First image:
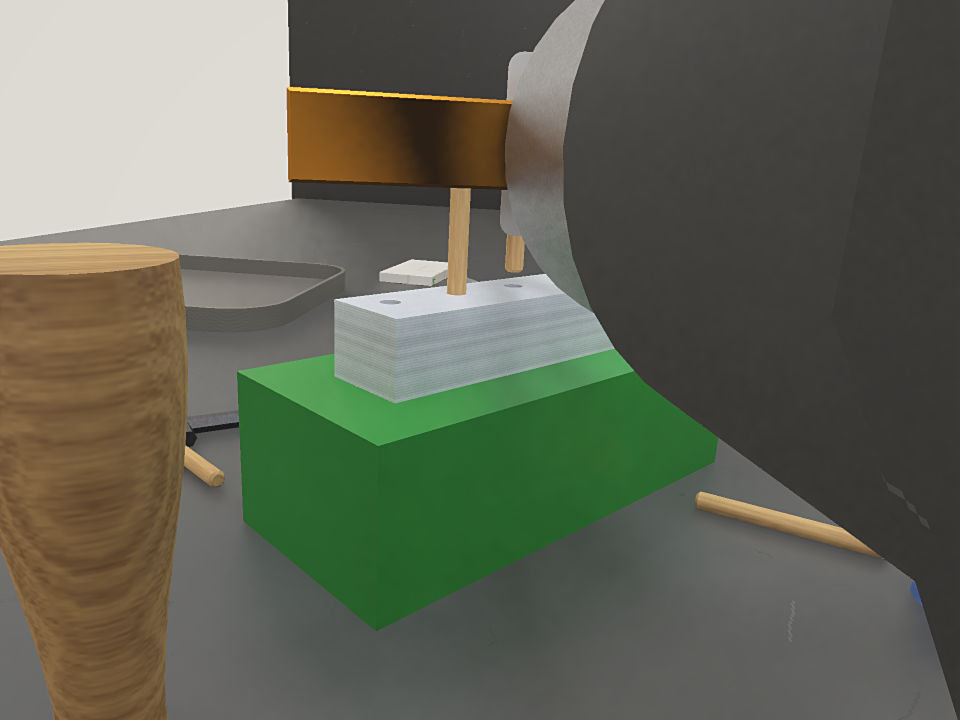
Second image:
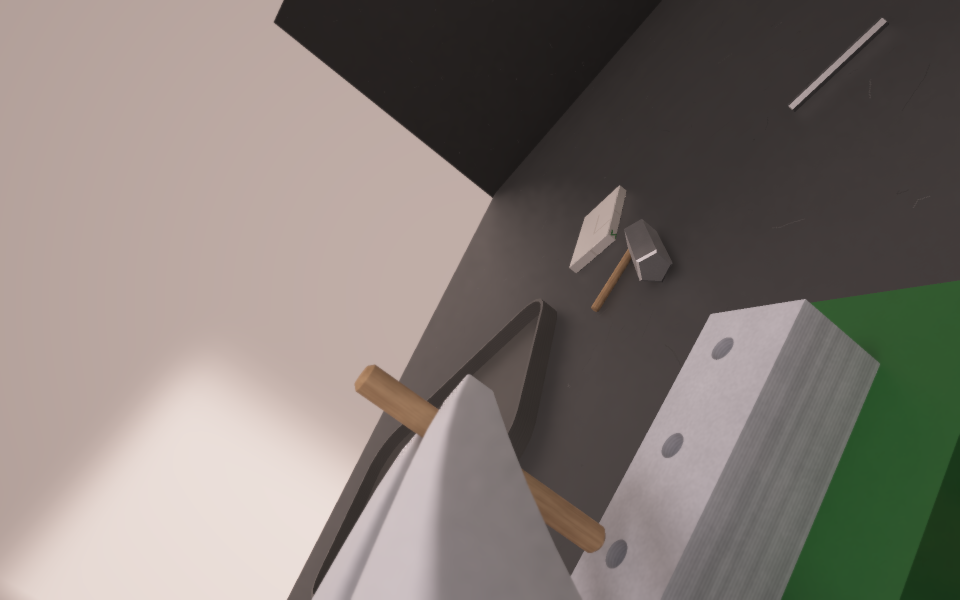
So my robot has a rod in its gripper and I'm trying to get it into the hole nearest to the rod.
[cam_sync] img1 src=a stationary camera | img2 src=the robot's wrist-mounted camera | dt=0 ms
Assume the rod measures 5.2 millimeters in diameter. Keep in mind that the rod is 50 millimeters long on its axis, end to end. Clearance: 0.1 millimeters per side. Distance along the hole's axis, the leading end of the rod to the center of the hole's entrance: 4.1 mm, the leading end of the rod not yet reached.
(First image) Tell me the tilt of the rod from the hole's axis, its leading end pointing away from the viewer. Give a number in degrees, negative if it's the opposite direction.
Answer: 0
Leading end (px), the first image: (513, 271)
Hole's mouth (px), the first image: (513, 285)
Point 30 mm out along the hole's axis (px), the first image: (519, 178)
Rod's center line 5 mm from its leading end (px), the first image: (514, 254)
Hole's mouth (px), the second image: (616, 553)
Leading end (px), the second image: (598, 541)
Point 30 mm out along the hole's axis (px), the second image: (481, 460)
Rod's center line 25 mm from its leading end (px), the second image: (485, 462)
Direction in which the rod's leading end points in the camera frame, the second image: [0.78, 0.60, 0.18]
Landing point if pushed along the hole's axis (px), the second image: (615, 553)
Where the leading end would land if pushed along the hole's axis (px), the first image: (512, 285)
